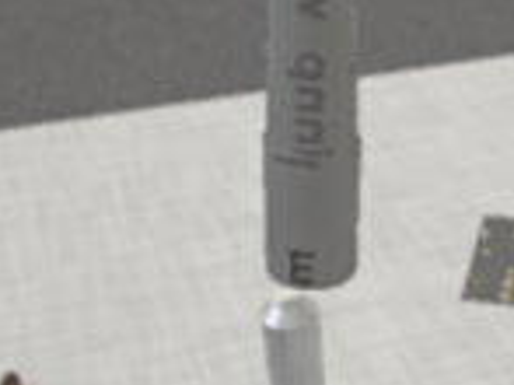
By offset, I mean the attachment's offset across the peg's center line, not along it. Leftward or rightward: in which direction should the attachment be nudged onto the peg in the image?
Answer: Leftward

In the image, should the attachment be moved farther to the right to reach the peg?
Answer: No

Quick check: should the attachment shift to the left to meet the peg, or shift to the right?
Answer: It should shift to the left.

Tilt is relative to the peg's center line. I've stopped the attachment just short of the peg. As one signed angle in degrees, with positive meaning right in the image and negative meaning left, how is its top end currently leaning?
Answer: 4.3°
